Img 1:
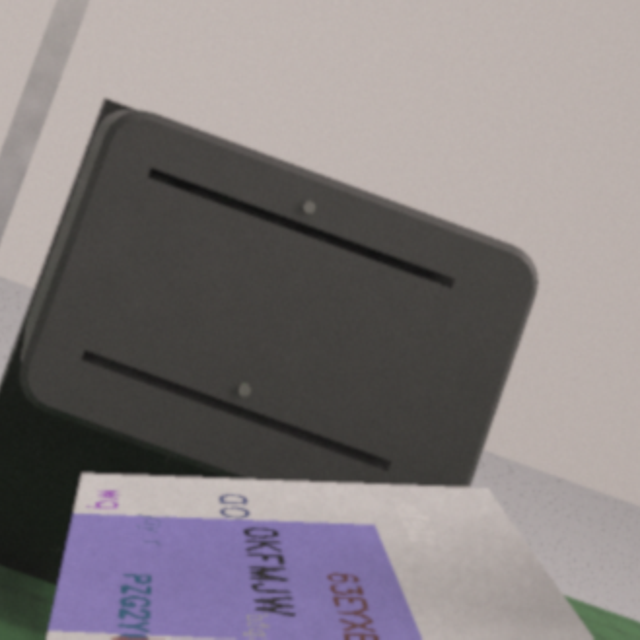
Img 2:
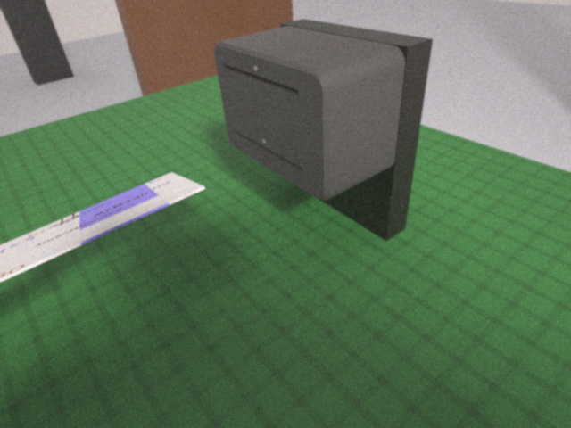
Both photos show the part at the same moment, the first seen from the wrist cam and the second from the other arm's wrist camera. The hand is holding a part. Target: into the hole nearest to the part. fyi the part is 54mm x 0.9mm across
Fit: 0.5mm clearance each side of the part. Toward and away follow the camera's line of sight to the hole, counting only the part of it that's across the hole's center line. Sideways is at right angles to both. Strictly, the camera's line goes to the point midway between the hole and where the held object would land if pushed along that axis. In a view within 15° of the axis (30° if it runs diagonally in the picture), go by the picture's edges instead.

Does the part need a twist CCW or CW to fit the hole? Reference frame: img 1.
It needs a 19° twist CW.
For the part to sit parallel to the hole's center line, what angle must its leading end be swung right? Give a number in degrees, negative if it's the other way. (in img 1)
-7
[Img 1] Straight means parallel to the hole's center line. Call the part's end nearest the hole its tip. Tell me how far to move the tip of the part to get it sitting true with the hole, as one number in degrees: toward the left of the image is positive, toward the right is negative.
7°
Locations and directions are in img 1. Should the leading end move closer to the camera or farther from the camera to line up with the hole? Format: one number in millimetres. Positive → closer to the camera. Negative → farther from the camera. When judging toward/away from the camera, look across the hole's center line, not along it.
0
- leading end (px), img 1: x=282, y=483
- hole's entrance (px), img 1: x=236, y=410
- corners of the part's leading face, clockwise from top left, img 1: x=92, y=473, x=477, y=487, x=477, y=494, x=92, y=480
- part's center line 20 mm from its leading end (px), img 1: x=298, y=547
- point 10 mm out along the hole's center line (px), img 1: x=246, y=426
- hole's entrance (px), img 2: x=264, y=148
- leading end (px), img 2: x=186, y=179
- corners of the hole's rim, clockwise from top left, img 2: x=234, y=129, x=301, y=167, x=301, y=171, x=234, y=133
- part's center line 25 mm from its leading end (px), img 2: x=127, y=204
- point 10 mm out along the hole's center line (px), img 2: x=246, y=156
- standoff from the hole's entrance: 40 mm
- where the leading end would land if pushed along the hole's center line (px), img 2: x=264, y=148
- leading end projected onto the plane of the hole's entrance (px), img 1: x=237, y=408
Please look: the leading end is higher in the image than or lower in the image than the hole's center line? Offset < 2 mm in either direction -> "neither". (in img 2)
neither
